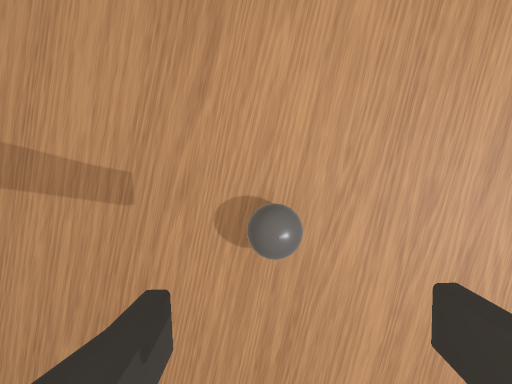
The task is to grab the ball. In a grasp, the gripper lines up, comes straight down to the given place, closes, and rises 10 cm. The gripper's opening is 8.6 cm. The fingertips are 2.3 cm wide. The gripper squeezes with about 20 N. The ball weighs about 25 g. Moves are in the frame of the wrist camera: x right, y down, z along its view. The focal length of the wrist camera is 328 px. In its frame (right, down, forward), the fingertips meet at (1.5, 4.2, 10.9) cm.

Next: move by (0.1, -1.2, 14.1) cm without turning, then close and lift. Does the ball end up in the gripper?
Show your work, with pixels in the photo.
Open fingertips: (221, 233) and (334, 230)
Their height above the table: 2.3 cm
Way in: clear.
The fingers overlap it by 1.9 cm from their tips.
Width at the pads: 4.2 cm
Once gripped, the pads press on it about 10° from head-on.
Weight: about 25 g
Center of mass: (274, 231), 0.1 cm horizontally from the middle of where it's gripped
The pads can hold that.
Answer: Yes
